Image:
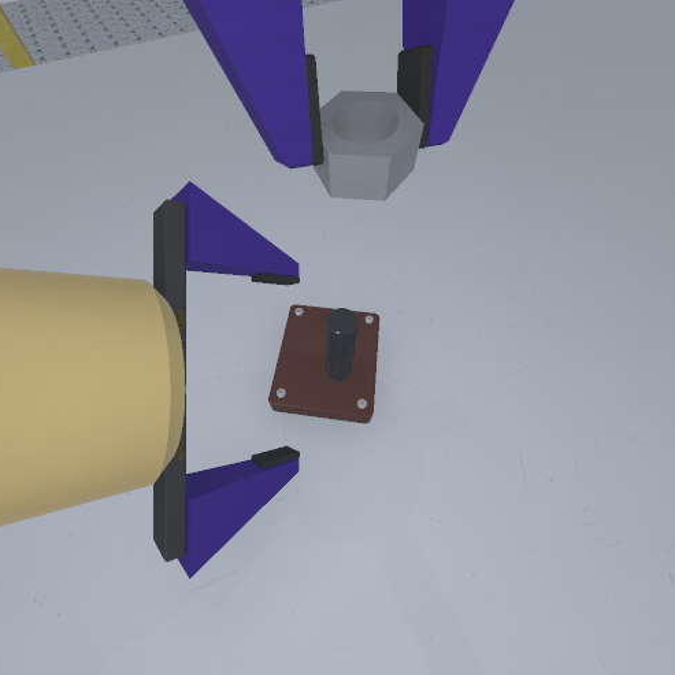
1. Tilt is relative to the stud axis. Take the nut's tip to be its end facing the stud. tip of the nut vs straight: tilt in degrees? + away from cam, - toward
+7°
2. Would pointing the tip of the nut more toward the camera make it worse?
No
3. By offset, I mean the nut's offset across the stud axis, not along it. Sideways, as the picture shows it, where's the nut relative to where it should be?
Too far right
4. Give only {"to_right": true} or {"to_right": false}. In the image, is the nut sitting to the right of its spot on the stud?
{"to_right": true}
